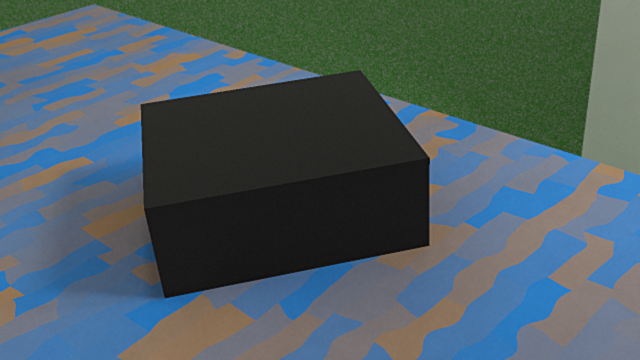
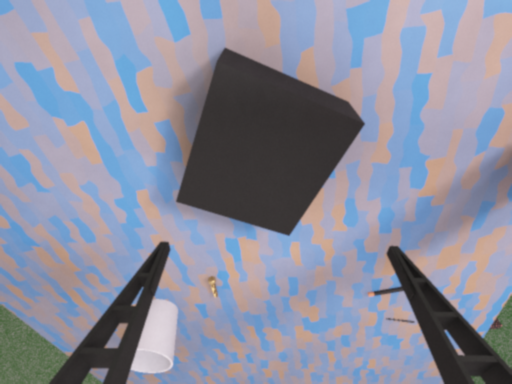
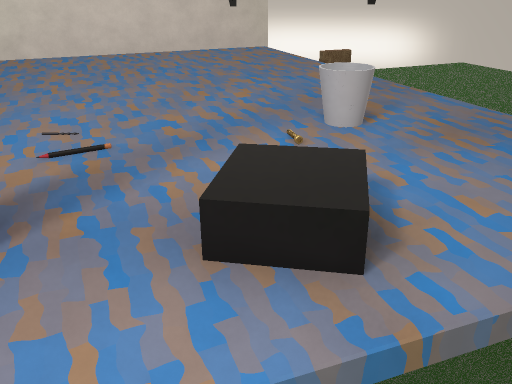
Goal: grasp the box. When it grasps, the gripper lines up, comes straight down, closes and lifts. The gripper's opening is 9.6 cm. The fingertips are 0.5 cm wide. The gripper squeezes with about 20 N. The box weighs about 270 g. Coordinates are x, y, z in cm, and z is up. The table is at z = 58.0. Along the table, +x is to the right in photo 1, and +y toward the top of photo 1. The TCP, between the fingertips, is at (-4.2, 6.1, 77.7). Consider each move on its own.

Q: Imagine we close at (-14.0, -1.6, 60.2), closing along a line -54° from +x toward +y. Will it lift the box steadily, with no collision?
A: No.

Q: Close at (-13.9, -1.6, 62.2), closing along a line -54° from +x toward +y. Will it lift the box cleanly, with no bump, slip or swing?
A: No.

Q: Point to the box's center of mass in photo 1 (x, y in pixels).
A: (274, 170)

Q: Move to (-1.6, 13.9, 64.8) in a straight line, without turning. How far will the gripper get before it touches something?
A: All the way

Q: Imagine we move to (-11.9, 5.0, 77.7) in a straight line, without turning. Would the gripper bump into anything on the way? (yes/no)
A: no
